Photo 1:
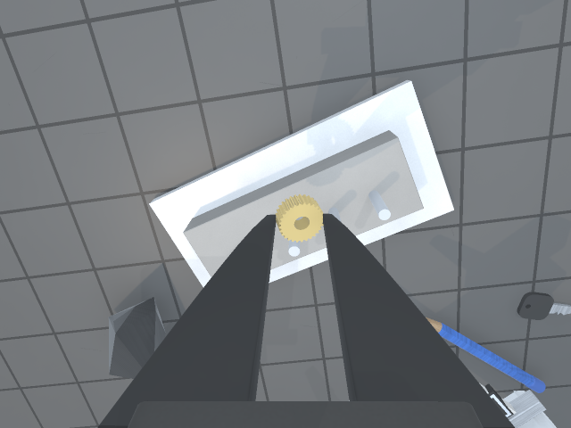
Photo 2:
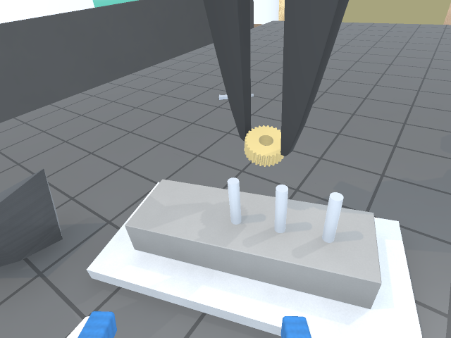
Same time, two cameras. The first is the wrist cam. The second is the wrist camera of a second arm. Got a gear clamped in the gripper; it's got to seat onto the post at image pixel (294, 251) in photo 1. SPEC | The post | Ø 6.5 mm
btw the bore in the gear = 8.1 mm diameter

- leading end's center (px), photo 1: (297, 213)
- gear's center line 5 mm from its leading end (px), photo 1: (299, 219)
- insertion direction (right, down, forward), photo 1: [0.03, -0.38, 0.92]
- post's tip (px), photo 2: (233, 181)
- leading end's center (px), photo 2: (264, 150)
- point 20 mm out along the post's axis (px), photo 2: (230, 150)
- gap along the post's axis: 0.7 cm
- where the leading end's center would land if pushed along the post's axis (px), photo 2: (264, 160)
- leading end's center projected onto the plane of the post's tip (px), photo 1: (297, 208)
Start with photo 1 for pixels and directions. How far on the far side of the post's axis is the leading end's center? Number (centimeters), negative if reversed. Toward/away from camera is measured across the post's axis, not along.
-2.6
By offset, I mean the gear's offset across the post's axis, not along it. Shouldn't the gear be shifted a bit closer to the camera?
No
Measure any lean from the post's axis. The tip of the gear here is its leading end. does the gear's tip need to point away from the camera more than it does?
yes
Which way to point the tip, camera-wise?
Away from the camera.
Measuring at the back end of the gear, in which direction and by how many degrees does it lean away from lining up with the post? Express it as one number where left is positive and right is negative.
-15°
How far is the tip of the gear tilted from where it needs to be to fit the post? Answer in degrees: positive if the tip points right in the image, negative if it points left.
-15°
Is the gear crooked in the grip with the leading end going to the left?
yes
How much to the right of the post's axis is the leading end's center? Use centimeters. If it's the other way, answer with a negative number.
0.2
